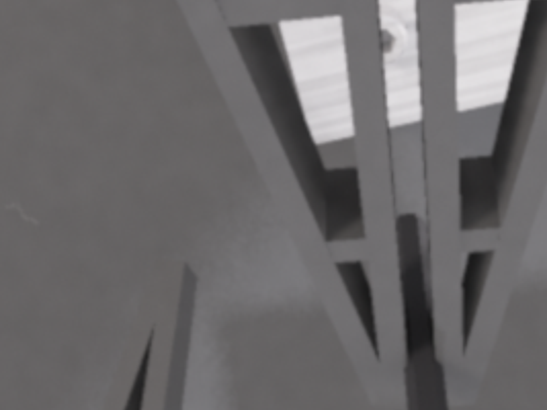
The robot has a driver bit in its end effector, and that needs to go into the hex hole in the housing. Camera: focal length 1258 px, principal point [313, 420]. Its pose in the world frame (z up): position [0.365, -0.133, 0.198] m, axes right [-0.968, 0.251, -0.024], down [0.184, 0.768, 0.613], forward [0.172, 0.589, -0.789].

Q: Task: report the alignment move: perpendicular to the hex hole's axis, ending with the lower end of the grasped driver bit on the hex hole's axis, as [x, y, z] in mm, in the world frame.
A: [1.6, -1.5, 0.0]
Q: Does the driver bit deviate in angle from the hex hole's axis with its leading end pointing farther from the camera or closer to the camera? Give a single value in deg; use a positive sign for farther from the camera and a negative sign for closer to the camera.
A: -9
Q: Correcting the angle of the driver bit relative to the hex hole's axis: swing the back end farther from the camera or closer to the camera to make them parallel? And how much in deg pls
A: 9° closer
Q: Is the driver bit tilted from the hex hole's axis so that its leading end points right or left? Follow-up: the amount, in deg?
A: 1° left
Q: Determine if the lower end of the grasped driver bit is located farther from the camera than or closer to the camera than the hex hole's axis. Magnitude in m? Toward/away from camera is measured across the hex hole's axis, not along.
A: 0.0012 m farther
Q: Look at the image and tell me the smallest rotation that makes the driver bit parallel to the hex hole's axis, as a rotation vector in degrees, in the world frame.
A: [9, 0, 0]
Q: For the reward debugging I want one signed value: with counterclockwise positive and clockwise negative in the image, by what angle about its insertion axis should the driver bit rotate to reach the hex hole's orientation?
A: 8°
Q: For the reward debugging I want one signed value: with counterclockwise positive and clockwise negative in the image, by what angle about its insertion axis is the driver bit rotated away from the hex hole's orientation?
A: -8°
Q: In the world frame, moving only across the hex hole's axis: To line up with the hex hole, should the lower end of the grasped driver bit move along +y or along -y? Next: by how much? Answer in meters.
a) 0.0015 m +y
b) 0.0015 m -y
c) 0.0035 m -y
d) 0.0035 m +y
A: b
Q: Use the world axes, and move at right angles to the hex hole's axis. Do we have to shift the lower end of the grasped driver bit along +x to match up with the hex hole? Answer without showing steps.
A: yes
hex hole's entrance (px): [382, 42]
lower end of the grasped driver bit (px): [408, 224]
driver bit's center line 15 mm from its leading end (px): [418, 321]
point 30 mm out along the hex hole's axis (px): [387, 139]
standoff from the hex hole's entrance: 0.0480 m
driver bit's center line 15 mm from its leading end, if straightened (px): [414, 301]
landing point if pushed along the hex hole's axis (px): [395, 49]
